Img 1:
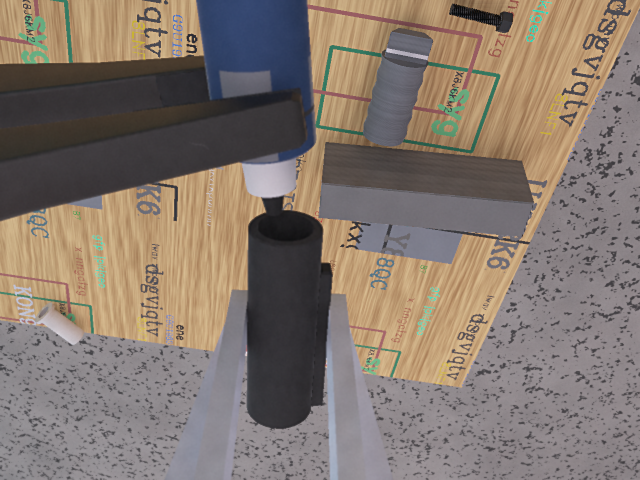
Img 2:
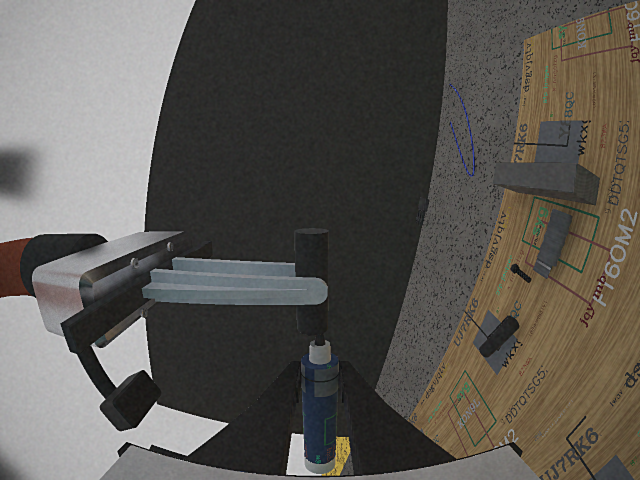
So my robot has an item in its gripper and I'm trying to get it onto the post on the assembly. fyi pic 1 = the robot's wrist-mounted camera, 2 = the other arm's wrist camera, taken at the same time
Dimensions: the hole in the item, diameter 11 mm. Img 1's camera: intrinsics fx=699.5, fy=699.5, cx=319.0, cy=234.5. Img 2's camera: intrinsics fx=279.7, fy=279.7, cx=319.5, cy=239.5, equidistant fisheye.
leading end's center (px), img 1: [285, 227]
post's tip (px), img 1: [274, 212]
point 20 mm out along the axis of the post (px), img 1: [283, 295]
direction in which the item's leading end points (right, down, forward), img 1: [0.06, -0.86, -0.50]
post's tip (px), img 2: [319, 332]
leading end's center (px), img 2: [312, 328]
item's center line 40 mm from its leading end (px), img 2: [311, 245]
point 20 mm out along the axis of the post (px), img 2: [319, 292]
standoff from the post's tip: 1.5 mm
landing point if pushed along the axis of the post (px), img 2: [312, 330]
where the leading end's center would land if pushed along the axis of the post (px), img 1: [285, 220]
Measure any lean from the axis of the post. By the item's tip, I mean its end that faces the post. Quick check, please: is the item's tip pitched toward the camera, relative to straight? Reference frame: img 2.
No
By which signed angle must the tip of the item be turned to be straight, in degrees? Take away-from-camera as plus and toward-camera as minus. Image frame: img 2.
-6.7°
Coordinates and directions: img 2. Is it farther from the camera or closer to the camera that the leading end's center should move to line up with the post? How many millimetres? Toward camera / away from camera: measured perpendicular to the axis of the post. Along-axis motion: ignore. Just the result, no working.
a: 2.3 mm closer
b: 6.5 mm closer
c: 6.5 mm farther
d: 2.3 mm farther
a
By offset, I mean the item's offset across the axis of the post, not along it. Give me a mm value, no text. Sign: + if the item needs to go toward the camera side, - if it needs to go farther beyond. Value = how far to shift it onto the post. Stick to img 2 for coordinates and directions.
2.3
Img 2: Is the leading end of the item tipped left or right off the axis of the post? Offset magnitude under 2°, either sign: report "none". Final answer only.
none
